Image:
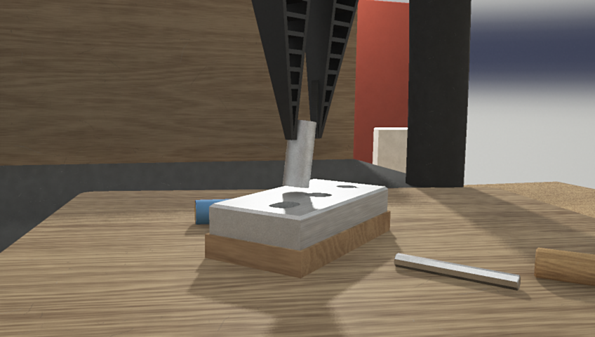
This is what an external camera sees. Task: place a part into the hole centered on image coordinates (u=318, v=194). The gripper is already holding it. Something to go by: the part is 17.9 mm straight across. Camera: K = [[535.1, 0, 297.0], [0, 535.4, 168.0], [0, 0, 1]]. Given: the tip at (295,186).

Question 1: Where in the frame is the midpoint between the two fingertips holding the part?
(303,139)
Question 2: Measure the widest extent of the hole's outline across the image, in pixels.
28
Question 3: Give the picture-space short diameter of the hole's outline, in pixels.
5
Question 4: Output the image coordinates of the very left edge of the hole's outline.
(304,194)
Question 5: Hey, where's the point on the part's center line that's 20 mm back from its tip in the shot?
(299,156)
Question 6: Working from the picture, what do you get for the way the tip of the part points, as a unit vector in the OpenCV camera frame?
[-0.11, 0.99, 0.02]
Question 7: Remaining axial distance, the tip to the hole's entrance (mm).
3.6 mm
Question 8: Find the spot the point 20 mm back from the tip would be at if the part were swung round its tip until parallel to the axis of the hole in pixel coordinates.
(296,156)
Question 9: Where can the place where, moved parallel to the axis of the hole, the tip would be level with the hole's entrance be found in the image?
(295,192)
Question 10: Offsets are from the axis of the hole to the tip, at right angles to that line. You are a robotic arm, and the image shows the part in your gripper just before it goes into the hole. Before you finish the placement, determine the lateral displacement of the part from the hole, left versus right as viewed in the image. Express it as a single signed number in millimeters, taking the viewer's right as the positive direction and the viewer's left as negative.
-15.1 mm
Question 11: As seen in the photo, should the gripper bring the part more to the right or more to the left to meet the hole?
It should bring it more to the right.
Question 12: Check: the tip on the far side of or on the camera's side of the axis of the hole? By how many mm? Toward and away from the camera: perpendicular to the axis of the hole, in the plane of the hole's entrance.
Unclear from this view: somewhere between 2.0 mm to the camera's side and 14.0 mm to the far side. A closer look or another angle would help.
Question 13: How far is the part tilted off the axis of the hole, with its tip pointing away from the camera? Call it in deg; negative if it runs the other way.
-6
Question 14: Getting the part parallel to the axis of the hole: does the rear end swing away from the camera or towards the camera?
Towards
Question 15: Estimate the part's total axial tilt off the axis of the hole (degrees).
8
